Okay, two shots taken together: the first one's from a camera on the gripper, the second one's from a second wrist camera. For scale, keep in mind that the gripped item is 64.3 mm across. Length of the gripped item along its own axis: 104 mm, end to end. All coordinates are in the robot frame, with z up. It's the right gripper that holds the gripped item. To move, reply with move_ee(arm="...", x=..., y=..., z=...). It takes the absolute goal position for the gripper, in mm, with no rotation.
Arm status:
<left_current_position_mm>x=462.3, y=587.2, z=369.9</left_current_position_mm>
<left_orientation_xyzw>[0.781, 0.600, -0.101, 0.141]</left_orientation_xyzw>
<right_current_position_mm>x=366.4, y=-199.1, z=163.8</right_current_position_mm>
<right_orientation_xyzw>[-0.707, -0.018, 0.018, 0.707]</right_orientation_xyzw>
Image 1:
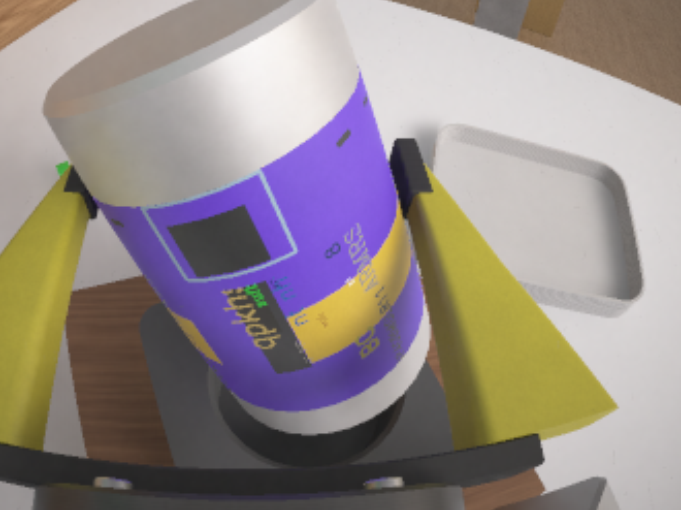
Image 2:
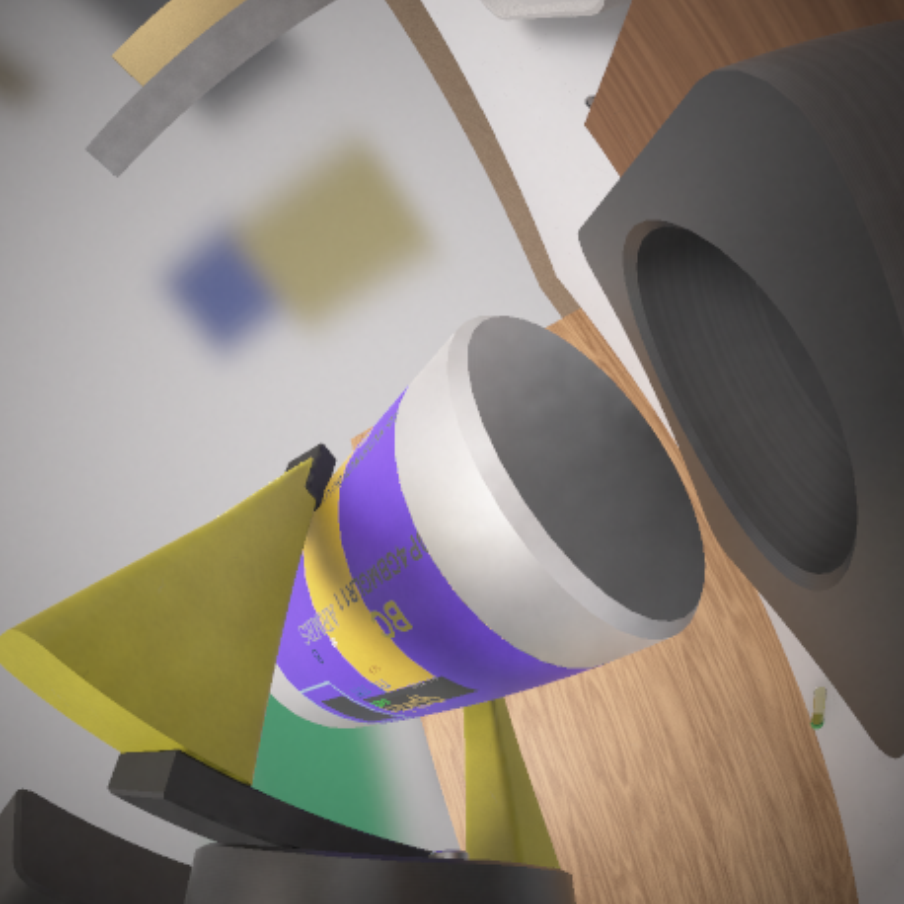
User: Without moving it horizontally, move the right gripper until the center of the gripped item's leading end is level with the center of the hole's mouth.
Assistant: move_ee(arm="right", x=366.4, y=-199.1, z=141.9)
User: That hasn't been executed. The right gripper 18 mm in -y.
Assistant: move_ee(arm="right", x=366.4, y=-217.1, z=163.8)
